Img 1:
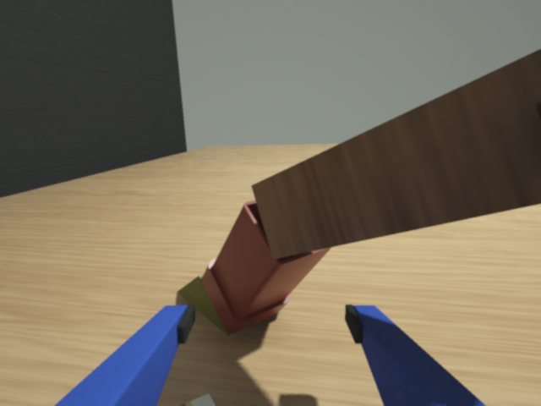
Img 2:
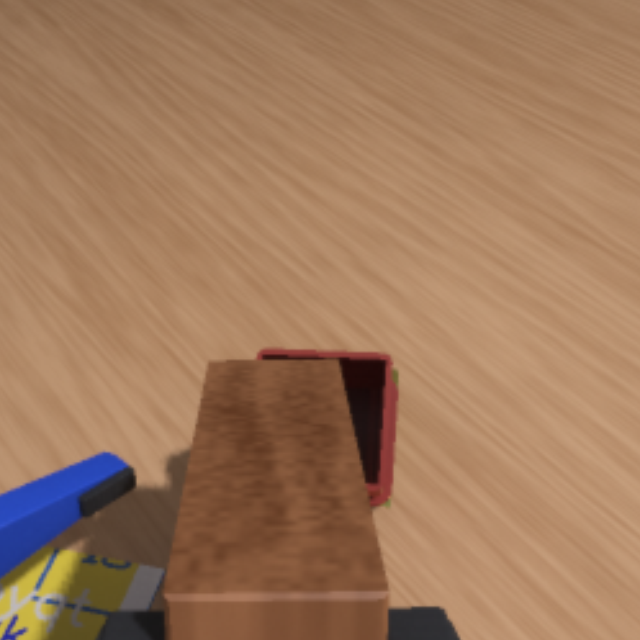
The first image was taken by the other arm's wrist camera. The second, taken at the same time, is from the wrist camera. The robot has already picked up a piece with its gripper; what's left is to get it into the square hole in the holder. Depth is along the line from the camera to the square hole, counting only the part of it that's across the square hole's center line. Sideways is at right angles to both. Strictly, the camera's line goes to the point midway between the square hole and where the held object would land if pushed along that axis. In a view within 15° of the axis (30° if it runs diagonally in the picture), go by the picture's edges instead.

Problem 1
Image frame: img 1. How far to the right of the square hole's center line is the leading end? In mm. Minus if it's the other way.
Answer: -2.6
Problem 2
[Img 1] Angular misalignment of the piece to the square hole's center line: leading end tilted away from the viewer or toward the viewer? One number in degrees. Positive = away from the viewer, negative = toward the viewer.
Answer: 7
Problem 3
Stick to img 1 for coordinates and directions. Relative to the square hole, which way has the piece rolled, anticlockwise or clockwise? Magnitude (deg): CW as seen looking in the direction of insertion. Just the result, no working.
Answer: Anticlockwise, 3°
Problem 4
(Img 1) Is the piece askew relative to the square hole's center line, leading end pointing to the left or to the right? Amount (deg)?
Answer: Left, 26°
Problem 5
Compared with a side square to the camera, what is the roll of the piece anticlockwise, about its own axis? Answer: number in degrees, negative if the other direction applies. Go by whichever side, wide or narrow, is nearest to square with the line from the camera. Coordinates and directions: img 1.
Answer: -2
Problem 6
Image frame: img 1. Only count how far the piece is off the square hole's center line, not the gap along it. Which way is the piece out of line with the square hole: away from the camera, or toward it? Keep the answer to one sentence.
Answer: It is out of line toward the camera.
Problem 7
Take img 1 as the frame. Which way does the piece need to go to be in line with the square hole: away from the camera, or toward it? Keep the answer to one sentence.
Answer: It needs to go away from the camera.
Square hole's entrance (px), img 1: (289, 224)
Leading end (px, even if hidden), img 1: (286, 215)
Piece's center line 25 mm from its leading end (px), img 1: (346, 195)
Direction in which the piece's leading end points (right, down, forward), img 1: [-0.64, 0.24, 0.73]
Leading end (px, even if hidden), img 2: (274, 420)
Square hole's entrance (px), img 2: (320, 418)
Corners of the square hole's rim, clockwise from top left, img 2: (262, 354), (386, 359), (378, 484), (255, 477)
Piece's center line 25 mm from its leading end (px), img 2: (274, 471)
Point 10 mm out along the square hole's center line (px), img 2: (317, 413)
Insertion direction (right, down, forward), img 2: [0.11, 0.00, 0.99]
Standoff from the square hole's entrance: 10.6 mm
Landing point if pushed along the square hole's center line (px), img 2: (279, 425)
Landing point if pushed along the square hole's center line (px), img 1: (274, 233)
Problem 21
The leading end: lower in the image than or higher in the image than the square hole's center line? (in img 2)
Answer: Lower
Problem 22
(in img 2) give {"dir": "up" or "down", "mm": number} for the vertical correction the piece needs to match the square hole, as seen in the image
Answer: {"dir": "up", "mm": 1.3}
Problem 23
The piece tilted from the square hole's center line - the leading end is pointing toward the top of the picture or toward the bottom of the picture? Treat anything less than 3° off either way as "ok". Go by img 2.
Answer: Up
